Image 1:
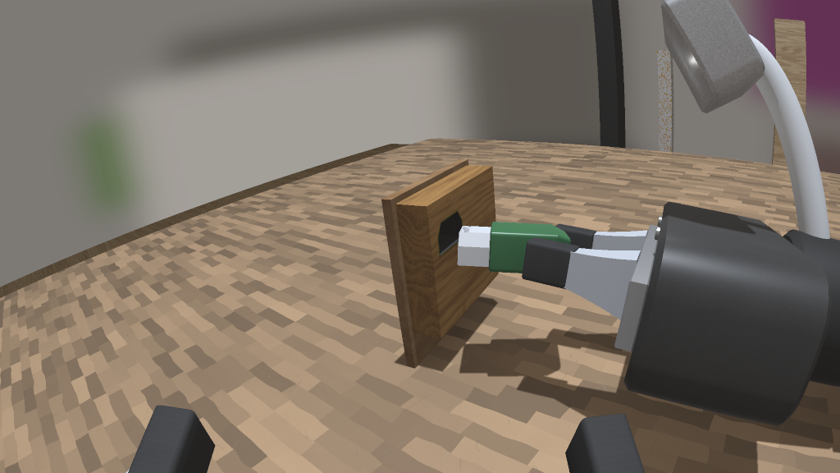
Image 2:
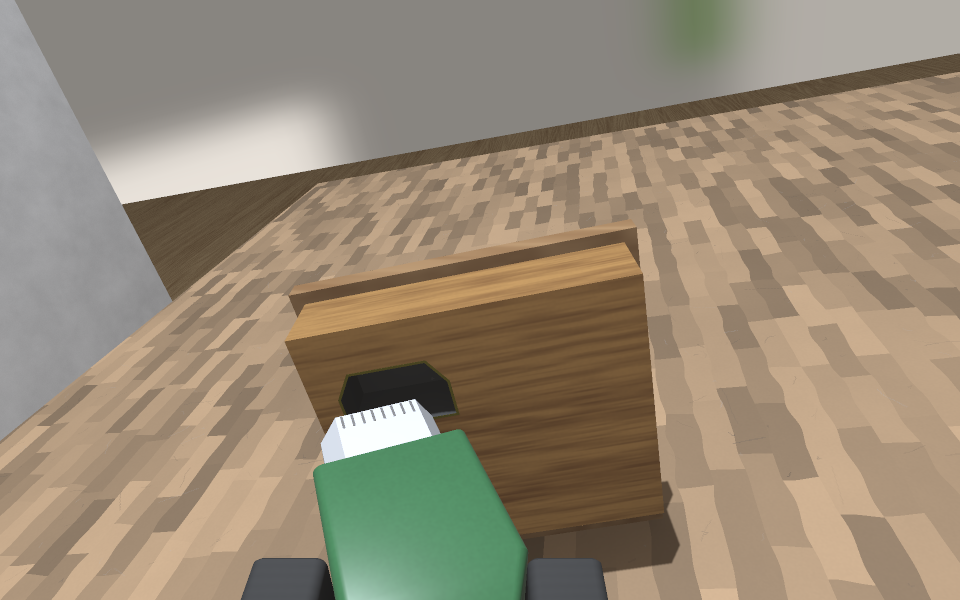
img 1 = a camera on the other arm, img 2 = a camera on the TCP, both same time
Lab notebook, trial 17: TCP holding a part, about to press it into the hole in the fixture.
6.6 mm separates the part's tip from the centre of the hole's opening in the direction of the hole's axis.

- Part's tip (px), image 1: (460, 243)
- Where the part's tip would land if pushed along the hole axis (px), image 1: (447, 242)
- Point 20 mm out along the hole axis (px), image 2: (381, 463)
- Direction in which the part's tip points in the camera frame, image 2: [-0.36, -0.45, 0.82]
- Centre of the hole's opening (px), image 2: (395, 396)
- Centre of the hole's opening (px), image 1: (450, 231)
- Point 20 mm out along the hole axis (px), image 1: (490, 235)
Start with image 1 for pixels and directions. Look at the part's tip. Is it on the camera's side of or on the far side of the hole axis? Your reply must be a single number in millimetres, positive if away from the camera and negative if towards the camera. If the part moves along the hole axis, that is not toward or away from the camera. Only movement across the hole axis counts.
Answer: -2.0
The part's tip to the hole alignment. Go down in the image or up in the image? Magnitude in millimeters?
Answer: Up, 5.1 mm
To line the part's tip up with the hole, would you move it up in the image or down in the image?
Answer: Up
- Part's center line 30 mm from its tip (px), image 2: (418, 549)
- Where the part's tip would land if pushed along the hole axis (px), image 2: (383, 413)
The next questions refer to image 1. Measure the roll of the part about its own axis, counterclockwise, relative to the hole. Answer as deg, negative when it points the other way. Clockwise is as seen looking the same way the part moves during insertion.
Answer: -12
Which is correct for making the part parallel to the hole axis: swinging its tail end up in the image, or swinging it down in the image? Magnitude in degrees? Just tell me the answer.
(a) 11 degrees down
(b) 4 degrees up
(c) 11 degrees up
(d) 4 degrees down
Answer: d
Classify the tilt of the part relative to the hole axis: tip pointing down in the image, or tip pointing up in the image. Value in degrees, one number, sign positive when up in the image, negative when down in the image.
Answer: -4
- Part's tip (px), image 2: (378, 433)
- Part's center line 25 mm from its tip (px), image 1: (515, 246)
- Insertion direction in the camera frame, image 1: [-0.85, -0.10, 0.51]
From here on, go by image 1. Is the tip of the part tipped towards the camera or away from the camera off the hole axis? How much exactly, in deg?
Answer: Towards, 21 degrees
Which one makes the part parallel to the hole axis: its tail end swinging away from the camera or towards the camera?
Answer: Towards
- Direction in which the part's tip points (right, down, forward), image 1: [-0.98, -0.05, 0.18]
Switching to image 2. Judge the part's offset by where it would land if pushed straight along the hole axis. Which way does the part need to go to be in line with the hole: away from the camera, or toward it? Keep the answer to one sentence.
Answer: It needs to go toward the camera.
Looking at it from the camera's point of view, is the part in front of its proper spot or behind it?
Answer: behind
